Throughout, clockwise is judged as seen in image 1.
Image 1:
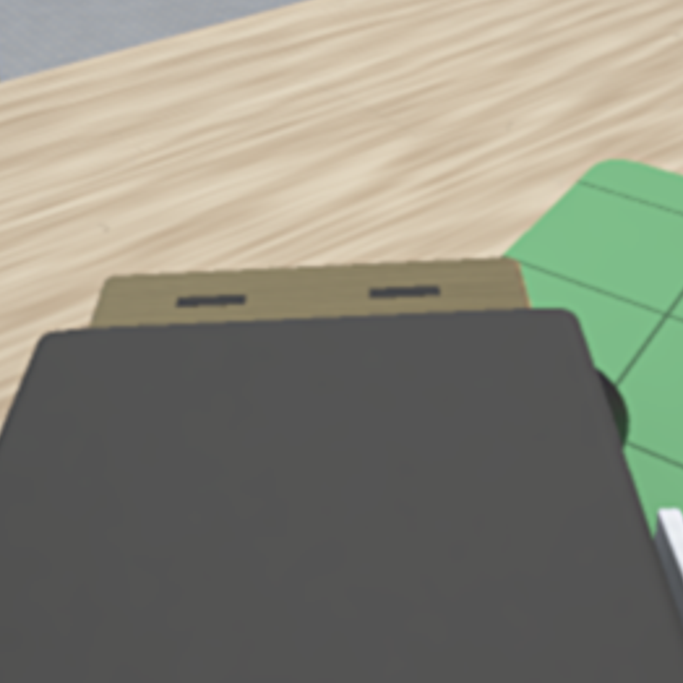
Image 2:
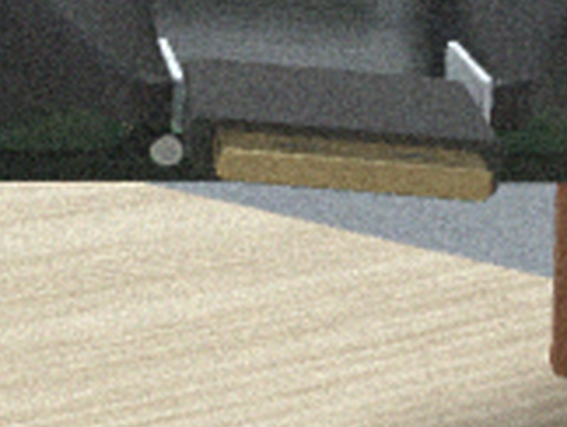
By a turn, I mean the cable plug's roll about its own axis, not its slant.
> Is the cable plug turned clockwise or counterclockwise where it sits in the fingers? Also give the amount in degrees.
Counterclockwise, 4°

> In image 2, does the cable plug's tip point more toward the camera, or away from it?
Toward
